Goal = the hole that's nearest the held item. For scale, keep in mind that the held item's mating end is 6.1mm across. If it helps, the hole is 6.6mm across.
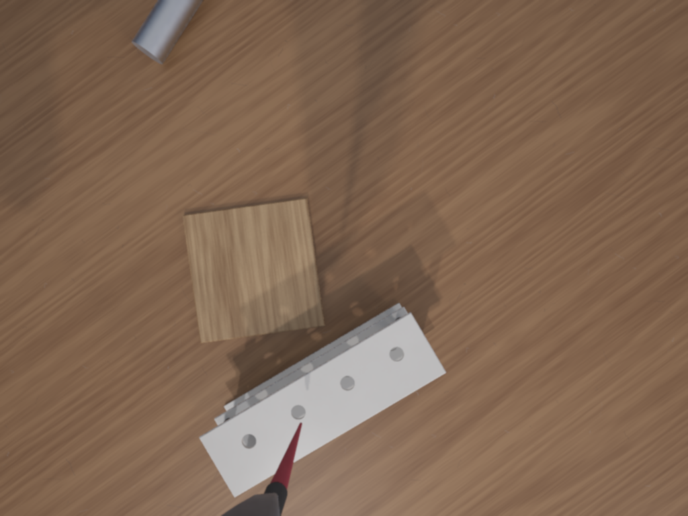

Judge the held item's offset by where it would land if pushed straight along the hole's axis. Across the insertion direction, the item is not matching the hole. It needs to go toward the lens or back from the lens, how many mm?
Back from the lens, 1.1 mm.
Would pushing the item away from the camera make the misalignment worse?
No
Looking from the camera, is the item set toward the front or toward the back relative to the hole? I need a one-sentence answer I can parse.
It is set toward the front.
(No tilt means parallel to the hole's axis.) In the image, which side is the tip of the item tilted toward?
Right
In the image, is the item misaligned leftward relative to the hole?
No
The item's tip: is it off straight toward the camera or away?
Toward, by 10°.
